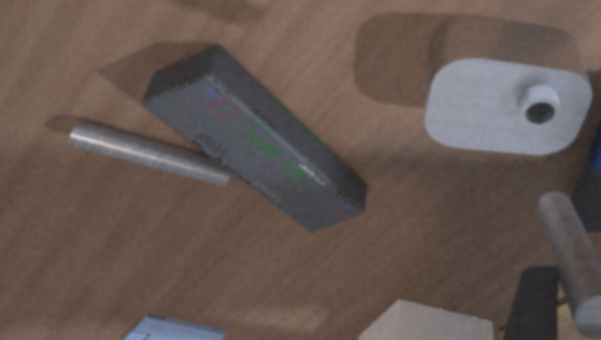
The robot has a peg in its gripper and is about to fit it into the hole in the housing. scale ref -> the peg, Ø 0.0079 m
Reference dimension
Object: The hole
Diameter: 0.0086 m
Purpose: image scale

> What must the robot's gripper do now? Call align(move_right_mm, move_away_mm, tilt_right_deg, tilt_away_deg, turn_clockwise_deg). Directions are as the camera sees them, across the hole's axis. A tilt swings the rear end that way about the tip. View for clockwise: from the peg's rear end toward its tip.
align(1.1, 14.2, -5, 27, 0)
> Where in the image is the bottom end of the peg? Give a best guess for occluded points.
[554, 208]
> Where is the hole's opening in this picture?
[540, 113]
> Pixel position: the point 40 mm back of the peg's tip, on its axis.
[597, 312]
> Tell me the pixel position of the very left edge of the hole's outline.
[525, 116]
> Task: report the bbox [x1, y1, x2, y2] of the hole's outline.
[525, 102, 554, 124]
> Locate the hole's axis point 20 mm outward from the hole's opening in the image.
[550, 165]
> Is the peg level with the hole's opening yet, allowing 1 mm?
no
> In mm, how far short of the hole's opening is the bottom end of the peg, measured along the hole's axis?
45 mm
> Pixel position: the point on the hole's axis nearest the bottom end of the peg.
[565, 243]
